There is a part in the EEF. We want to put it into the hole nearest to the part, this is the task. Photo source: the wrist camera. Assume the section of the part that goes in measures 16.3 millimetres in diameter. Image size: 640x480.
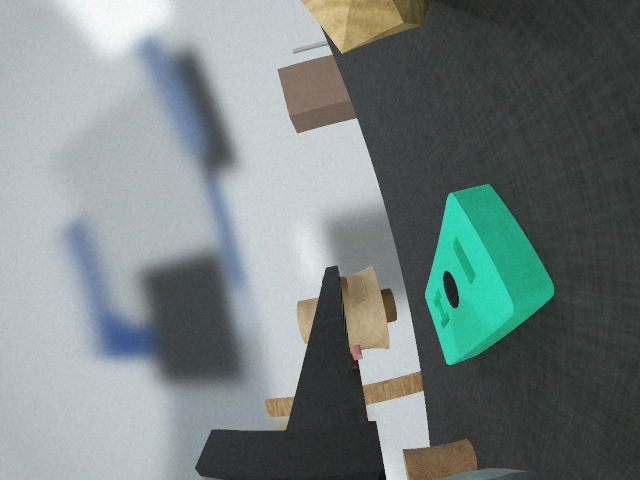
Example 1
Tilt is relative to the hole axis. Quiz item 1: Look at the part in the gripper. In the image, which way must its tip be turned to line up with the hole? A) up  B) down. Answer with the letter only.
A
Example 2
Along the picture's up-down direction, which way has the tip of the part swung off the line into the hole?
Downward
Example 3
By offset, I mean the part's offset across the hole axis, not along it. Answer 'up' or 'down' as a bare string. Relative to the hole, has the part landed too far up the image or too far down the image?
up
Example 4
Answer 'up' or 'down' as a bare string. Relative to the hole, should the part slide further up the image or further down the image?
down
